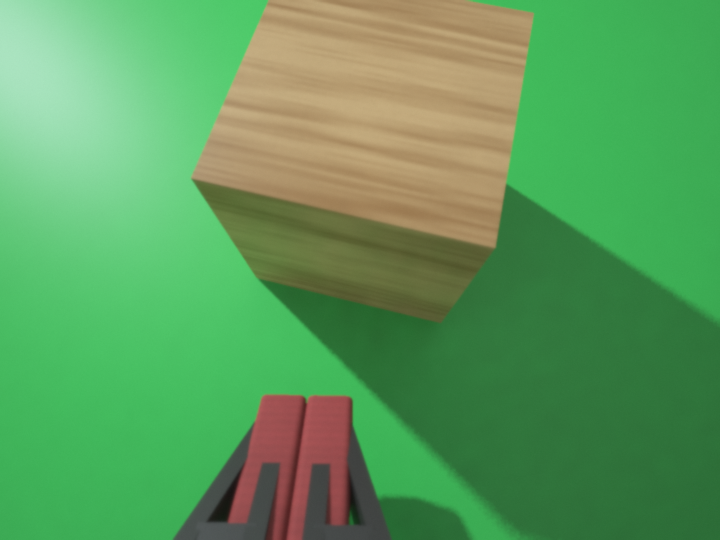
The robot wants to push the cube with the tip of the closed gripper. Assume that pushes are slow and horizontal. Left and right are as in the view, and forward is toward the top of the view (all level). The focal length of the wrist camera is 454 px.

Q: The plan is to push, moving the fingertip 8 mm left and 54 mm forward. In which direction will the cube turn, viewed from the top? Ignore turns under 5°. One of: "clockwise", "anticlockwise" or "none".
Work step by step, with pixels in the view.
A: The push goes from (308, 411) to (282, 170).
In the view, it goes mostly up.
The center of mass is at (372, 167). Projected to the push's height, it's at (371, 188).
The push's line passes left of the center of mass.
Pushing up, left of the center of mass, turns it clockwise.
Answer: clockwise

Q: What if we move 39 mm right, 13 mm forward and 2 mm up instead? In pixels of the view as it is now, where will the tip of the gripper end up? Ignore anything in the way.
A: (508, 344)
